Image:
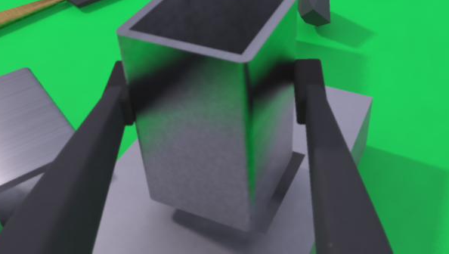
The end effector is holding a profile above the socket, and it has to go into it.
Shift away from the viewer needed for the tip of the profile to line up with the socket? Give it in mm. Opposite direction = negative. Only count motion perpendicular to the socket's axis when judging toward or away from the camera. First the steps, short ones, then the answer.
Tip at (223, 173), socket at (237, 175)
Gap along the axis ≈ 4.9 mm
Pushed straight in, it lands at (224, 186)
Its miss has a component of 9.6 px toward the viewer
Scale that way ≈ 2.69 px/mm
Offset = 9.6 / 2.69 = 3.6 mm
Final answer: 3.6
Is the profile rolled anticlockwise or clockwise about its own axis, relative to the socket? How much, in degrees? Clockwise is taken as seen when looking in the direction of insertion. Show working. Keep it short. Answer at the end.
Across its tip, its midline runs from (175, 158) to (275, 189)
Matched to the socket, that would run from (175, 158) to (275, 190)
So it's rolled about 1° anticlockwise
Final answer: anticlockwise, 1°
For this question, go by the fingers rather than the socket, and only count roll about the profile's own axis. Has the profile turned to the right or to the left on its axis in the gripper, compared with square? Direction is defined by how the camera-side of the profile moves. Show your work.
Across its tip, its midline runs from (175, 158) to (275, 189)
Square in the fingers, that would run from (168, 173) to (279, 173)
So it's rolled about 22° to the left
Final answer: left
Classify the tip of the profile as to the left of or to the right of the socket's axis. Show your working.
Tip at (223, 173), socket at (237, 175)
Gap along the axis ≈ 4.9 mm
Pushed straight in, it lands at (224, 186)
Its miss has a component of 12.9 px to the left
Scale that way ≈ 3.59 px/mm
Offset = 12.9 / 3.59 = 3.6 mm
Final answer: left
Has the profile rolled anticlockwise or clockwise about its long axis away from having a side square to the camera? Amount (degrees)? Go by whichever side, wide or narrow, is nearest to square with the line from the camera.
clockwise, 29°
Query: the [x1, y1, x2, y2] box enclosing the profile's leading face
[146, 125, 294, 234]
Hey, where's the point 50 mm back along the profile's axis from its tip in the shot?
(211, 12)
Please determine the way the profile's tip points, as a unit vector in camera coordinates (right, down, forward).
[0.01, 0.81, 0.59]
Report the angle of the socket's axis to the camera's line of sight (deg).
43°
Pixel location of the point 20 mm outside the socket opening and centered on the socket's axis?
(234, 122)
